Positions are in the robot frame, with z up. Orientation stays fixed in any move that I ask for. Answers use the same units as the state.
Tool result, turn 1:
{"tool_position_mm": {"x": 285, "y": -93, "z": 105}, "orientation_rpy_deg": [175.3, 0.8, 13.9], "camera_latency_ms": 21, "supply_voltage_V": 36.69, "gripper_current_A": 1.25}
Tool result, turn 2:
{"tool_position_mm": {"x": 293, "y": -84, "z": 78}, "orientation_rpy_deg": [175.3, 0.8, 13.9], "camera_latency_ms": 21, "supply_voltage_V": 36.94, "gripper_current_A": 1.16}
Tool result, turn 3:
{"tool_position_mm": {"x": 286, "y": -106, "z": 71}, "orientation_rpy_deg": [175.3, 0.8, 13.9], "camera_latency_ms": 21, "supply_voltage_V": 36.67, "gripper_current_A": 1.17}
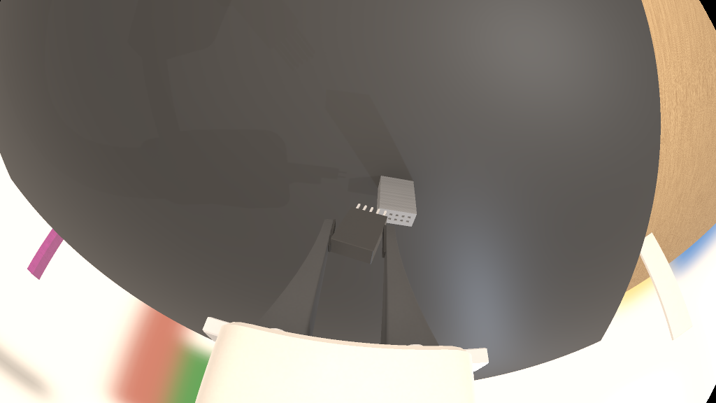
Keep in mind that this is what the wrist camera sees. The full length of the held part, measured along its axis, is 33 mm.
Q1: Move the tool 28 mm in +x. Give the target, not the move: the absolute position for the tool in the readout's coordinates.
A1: {"x": 314, "y": -106, "z": 71}

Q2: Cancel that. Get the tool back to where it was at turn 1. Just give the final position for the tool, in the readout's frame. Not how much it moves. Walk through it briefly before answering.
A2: Now at {"x": 286, "y": -106, "z": 71}
Move by {"x": -1, "y": 13, "z": 34}
x: 286 - 1 = 285
y: -106 + 13 = -93
z: 71 + 34 = 105
So: {"x": 285, "y": -93, "z": 105}

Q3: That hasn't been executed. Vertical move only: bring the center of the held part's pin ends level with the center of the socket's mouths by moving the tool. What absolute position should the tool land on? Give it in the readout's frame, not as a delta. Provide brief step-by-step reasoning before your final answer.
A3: Now at {"x": 286, "y": -106, "z": 71}
Move by {"x": 0, "y": 0, "z": -6}
x: 286 + 0 = 286
y: -106 + 0 = -106
z: 71 - 6 = 65
So: {"x": 286, "y": -106, "z": 65}
